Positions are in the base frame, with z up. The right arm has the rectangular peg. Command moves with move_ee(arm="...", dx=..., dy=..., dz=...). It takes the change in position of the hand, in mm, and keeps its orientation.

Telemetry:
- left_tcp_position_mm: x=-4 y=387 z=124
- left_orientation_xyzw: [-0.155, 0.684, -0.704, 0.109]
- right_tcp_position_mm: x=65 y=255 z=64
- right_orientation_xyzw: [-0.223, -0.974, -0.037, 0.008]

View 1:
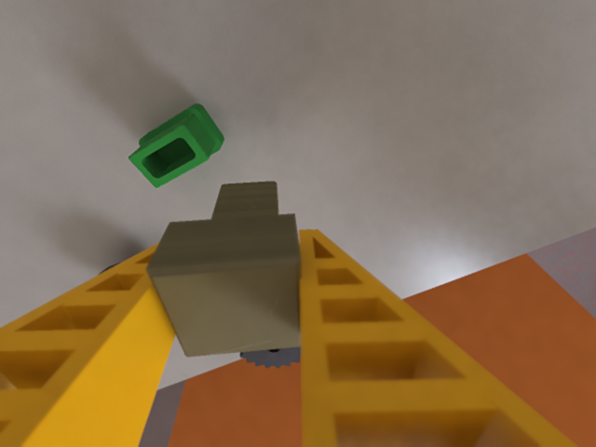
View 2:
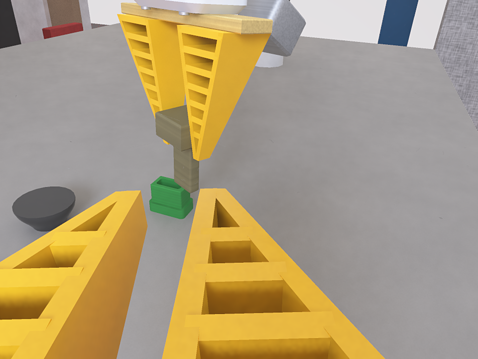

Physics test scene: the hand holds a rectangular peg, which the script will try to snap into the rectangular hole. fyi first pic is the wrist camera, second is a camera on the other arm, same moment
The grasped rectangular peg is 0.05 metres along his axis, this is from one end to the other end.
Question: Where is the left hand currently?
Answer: x=-4 y=387 z=124
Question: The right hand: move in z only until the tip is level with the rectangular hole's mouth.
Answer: move_ee(arm="right", dx=0, dy=0, dz=-14)
